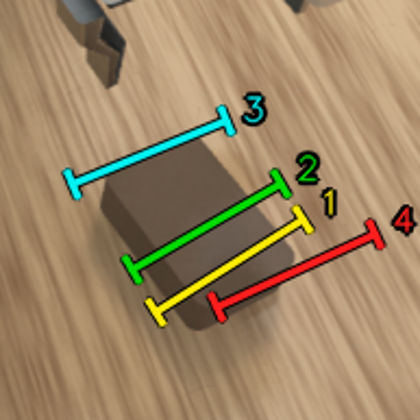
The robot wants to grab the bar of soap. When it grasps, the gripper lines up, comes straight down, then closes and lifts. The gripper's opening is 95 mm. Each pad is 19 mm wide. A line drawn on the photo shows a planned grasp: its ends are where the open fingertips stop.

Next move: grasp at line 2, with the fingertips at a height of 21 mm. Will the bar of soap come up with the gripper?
Yes.
